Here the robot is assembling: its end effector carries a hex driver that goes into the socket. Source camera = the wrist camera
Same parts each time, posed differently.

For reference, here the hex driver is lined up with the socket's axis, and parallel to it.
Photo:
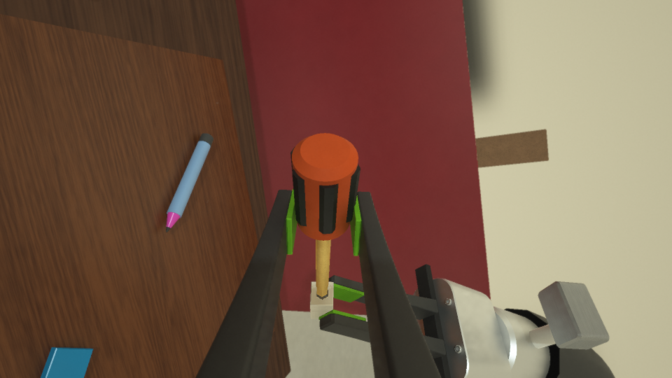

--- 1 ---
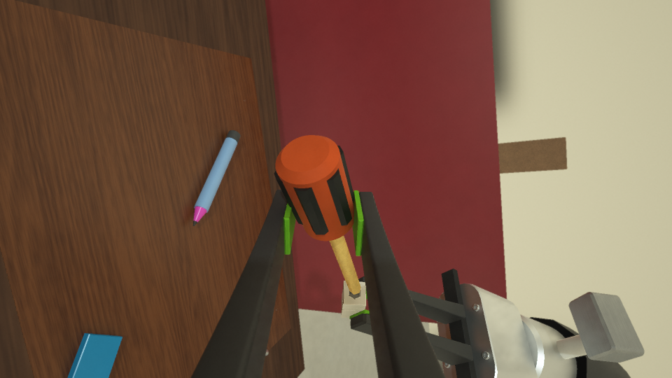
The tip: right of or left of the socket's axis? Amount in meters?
0.000 m

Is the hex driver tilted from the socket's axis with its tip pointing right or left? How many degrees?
Right, 13°

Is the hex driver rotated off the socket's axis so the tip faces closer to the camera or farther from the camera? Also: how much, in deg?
Farther, 4°

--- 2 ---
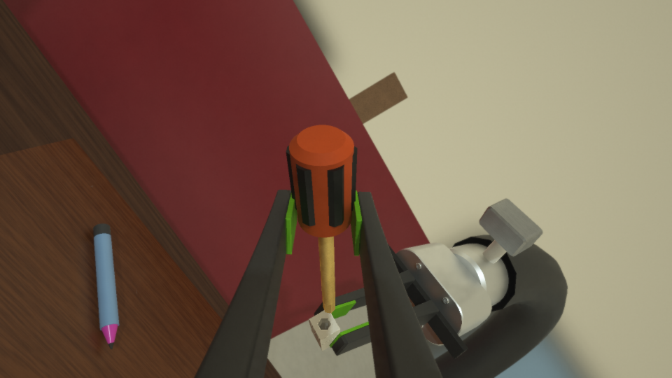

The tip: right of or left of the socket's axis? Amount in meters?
Right, 0.004 m

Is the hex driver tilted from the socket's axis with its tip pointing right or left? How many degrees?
Left, 2°

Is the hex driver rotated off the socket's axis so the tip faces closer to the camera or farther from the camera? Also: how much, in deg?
Closer, 9°

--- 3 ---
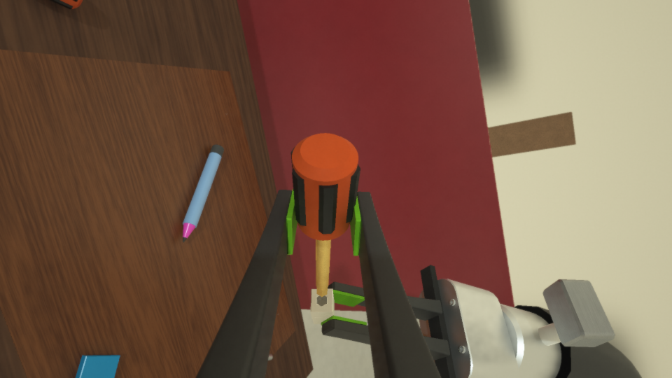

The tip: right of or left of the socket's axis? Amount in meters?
Right, 0.001 m

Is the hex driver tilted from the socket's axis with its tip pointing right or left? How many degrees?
Left, 5°

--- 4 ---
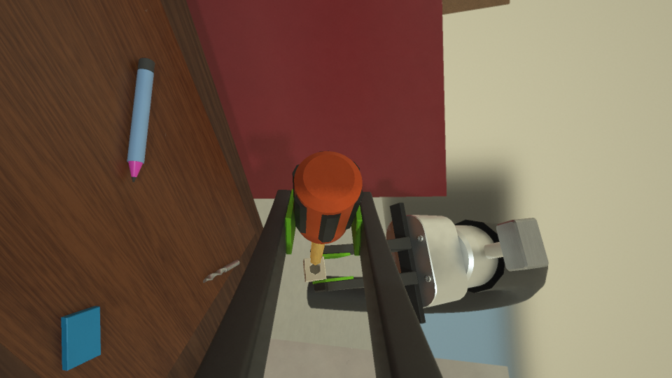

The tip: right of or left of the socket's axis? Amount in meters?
0.000 m

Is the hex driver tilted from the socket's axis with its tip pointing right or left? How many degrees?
Right, 1°

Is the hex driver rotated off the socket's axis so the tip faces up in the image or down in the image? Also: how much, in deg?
Down, 8°

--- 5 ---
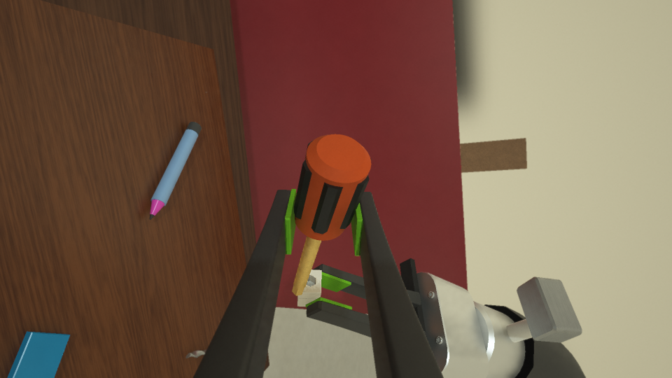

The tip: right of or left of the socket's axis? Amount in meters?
Left, 0.007 m

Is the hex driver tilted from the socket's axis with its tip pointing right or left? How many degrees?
Left, 6°

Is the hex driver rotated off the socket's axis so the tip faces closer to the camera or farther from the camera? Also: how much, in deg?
0°

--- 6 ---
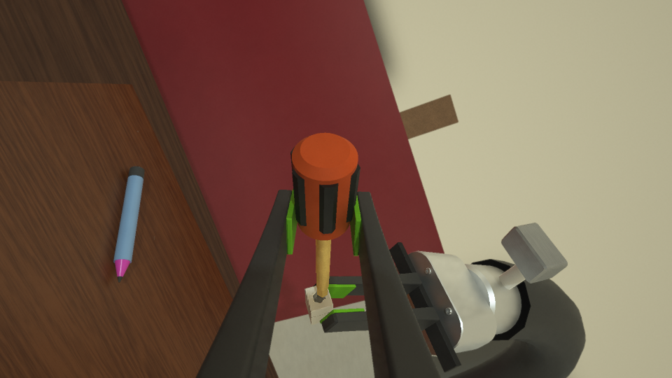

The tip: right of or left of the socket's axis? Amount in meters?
Right, 0.002 m

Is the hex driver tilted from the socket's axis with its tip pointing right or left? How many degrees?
0°

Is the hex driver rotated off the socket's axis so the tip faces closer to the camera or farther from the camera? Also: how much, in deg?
0°

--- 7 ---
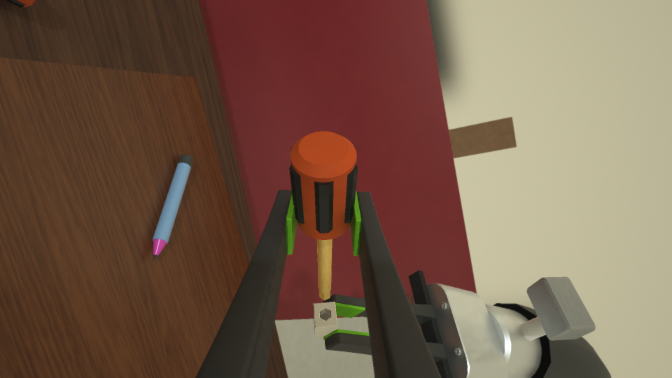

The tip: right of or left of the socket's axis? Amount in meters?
Left, 0.001 m

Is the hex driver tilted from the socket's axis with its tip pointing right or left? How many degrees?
Right, 1°

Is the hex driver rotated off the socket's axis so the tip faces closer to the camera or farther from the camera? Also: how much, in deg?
Closer, 2°
